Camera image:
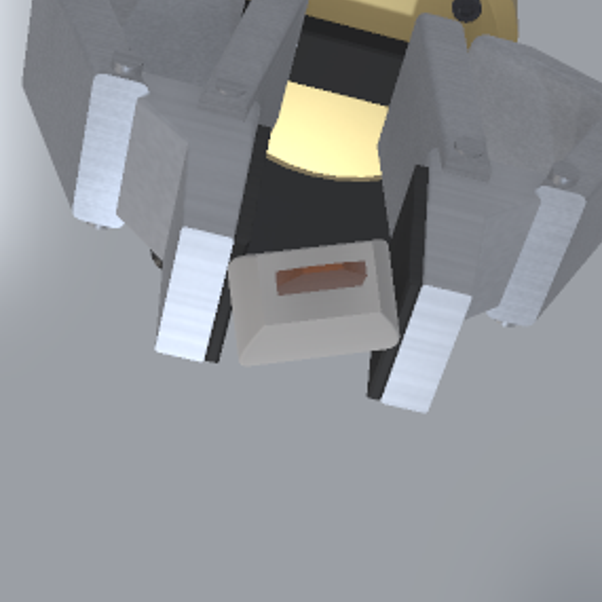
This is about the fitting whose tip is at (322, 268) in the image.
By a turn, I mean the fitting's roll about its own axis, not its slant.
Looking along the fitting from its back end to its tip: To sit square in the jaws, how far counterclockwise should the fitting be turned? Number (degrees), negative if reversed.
20
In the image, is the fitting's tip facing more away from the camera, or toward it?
Toward
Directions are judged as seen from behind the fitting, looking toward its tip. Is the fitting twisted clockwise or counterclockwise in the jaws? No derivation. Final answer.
Clockwise
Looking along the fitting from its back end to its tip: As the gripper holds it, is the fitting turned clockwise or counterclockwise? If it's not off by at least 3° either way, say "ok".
Clockwise
